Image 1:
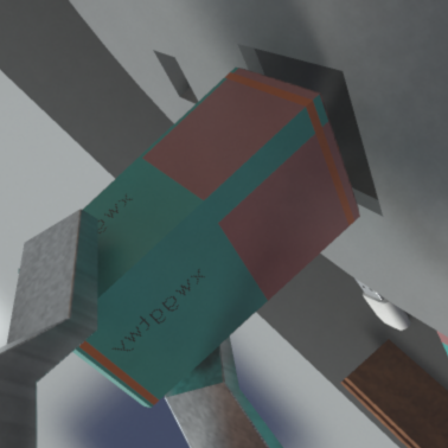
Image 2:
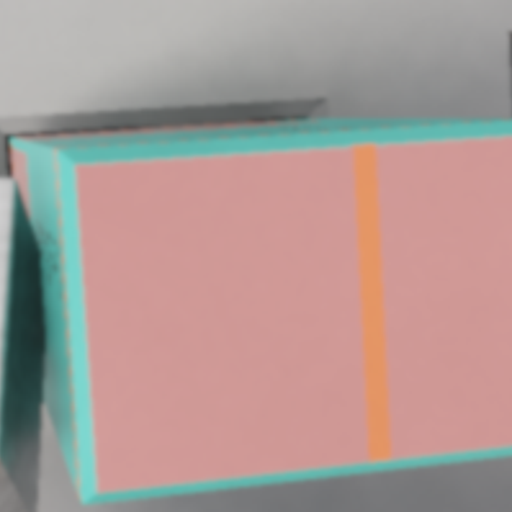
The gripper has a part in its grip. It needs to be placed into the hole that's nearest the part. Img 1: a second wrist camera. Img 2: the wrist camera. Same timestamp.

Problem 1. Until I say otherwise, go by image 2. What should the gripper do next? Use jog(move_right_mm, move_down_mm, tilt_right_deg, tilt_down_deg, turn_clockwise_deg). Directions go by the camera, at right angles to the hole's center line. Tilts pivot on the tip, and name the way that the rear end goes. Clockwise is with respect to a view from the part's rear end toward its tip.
jog(0.1, 0.1, 0, 0, 0)
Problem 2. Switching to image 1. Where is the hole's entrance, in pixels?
(311, 132)
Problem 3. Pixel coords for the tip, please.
(302, 140)
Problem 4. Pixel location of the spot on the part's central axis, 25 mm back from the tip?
(215, 221)
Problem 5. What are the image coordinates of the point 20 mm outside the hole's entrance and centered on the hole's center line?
(241, 196)
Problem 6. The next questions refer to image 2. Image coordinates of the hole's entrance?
(169, 232)
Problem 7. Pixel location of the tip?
(172, 233)
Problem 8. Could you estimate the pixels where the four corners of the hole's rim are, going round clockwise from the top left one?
(5, 134), (312, 115), (323, 324), (21, 352)
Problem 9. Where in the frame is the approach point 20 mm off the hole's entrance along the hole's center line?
(202, 248)
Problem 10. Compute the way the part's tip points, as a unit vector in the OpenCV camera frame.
[-0.21, -0.07, 0.98]
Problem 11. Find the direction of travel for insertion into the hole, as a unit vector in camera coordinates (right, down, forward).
[-0.21, -0.08, 0.97]
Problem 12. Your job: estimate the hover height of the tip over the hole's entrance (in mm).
3
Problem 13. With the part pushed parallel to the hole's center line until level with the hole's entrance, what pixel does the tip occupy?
(168, 231)
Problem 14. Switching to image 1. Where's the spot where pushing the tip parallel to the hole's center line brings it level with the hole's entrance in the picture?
(311, 132)
